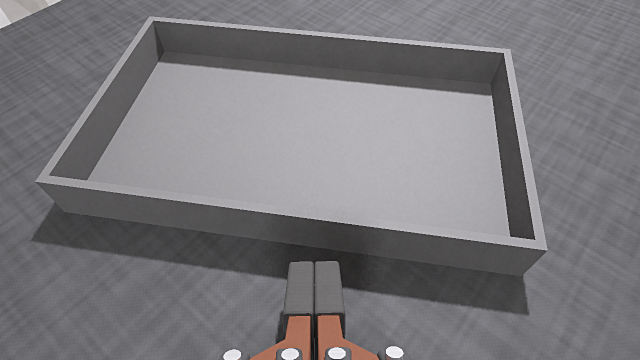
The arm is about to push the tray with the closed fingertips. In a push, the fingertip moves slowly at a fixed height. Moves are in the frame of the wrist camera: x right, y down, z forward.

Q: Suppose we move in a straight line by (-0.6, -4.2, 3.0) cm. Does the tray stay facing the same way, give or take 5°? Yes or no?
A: Yes

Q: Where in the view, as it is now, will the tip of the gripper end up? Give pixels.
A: (303, 179)
